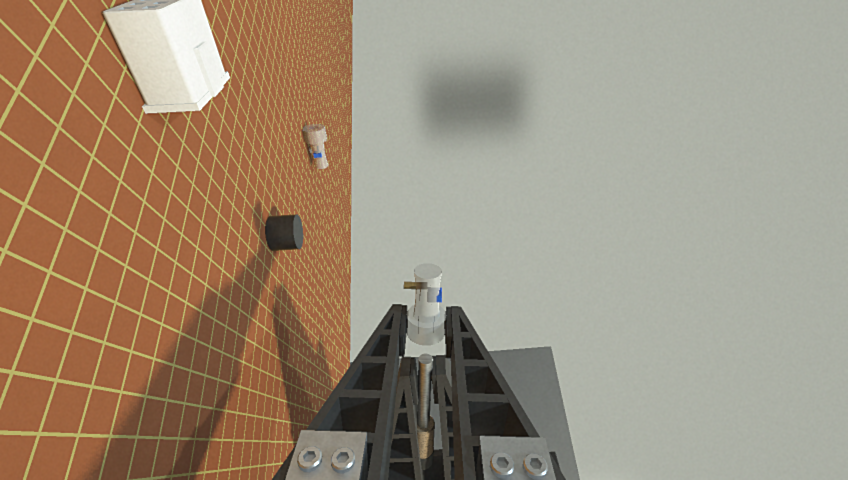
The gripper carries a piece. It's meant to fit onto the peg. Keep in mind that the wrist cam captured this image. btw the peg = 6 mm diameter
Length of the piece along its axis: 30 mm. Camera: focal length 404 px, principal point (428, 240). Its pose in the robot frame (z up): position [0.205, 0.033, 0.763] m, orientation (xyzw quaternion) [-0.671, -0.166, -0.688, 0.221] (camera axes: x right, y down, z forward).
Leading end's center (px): (425, 332)
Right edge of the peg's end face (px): (432, 358)
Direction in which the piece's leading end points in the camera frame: [-0.03, 0.87, 0.49]
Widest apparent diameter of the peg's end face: 14 px
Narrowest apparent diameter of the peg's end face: 11 px

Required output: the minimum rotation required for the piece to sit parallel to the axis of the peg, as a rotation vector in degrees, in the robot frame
[0, 0, 0]
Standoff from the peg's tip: 12.6 mm
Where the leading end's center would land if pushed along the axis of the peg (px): (425, 354)
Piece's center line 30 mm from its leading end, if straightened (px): (428, 271)

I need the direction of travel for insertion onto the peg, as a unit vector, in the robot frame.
[0.87, -0.48, -0.07]

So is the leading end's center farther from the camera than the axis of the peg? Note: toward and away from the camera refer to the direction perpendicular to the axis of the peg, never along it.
Yes

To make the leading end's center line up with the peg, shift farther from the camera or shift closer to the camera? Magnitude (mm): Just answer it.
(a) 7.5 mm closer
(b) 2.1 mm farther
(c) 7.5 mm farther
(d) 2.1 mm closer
d

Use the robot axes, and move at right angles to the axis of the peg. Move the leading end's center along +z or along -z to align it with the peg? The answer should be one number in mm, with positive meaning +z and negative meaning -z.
+0.1

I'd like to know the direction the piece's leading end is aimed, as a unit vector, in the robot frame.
[0.87, -0.48, -0.07]
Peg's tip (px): (425, 358)
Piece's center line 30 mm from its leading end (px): (428, 271)
